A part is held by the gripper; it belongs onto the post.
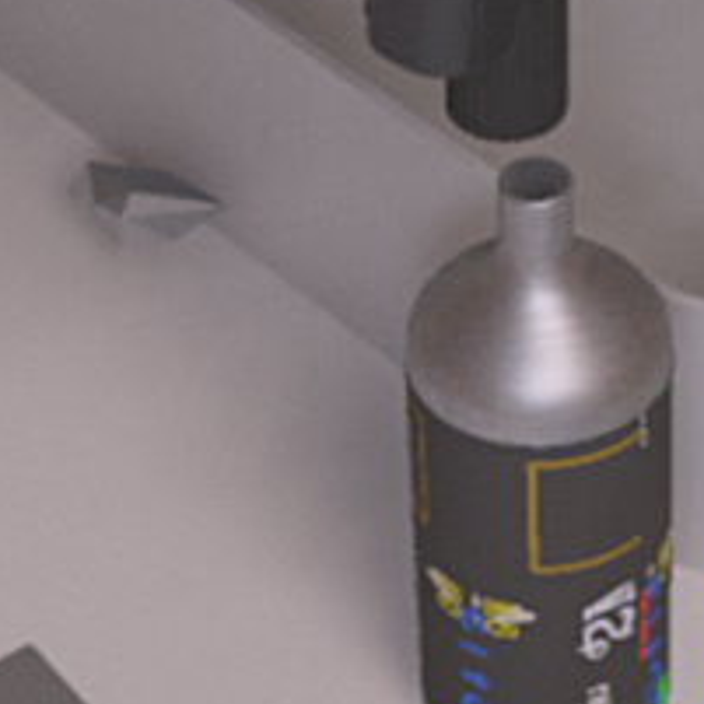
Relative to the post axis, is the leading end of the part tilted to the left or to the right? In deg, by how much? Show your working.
Leading end at (506, 103)
10 mm back along its center line: (506, 49)
If it were straight, that would be at (505, 49)
The difference has a component of 1.2 px to the right
At about 6.99 px/mm, that's 1.2 / 6.99 = 0.2 mm
Its top leans asin(0.2 / 10) = 1° that way, so its leading end points to the left
Answer: 1° left
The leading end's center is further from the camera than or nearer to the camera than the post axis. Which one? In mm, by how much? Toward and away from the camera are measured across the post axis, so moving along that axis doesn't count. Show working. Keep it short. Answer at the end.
Leading end at (506, 103), post at (535, 179)
Gap along the axis ≈ 11.8 mm
Pushed straight on, it lands at (508, 165)
Its miss has a component of 14.6 px further from the camera
Scale that way ≈ 4.43 px/mm
Offset = 14.6 / 4.43 = 3.3 mm
Answer: 3.3 mm further
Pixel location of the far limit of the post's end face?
(534, 154)
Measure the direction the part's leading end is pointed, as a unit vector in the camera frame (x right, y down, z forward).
[0.01, 0.75, 0.66]
